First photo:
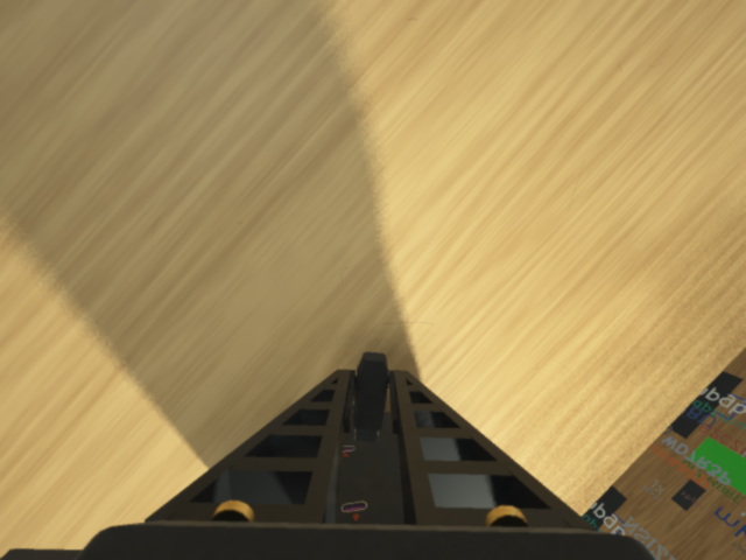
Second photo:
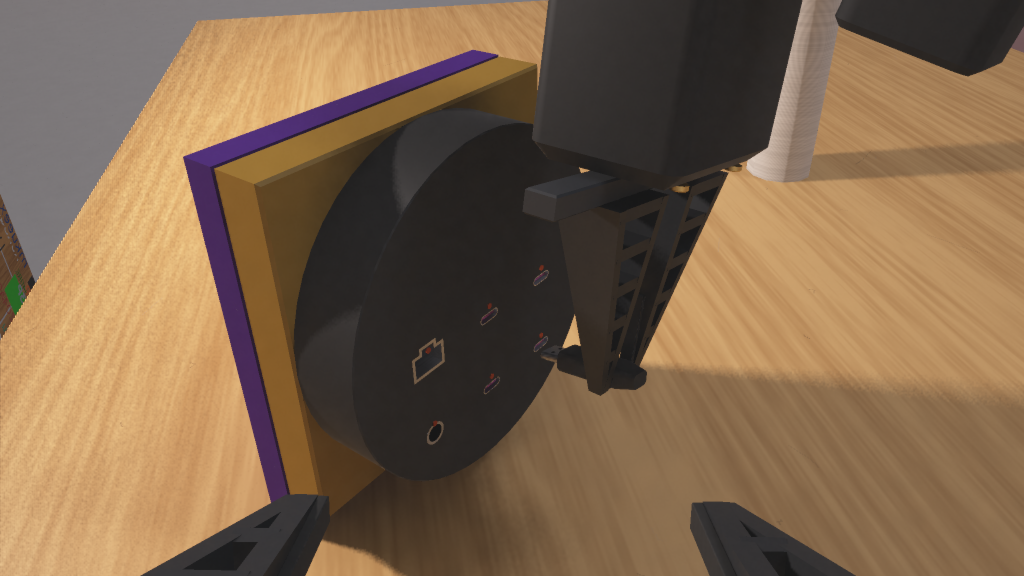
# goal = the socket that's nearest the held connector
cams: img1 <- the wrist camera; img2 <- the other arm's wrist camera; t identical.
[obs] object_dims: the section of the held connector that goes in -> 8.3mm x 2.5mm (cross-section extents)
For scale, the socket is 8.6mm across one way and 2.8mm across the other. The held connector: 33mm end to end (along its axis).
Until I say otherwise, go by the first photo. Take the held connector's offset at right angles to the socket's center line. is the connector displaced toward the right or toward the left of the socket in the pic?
toward the right
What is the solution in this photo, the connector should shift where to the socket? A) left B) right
A
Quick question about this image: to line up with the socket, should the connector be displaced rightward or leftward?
It should be displaced leftward.
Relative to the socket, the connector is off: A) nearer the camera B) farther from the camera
B
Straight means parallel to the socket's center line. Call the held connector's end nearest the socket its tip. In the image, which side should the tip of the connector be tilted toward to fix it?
Right
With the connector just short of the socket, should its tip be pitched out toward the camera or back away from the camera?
Out toward the camera
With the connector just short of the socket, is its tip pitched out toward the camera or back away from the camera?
Back away from the camera
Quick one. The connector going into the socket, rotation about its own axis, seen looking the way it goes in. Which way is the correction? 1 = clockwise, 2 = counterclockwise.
2
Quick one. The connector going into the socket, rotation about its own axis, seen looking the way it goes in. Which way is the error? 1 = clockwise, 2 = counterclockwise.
1
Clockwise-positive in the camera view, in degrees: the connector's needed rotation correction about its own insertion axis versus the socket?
-12°
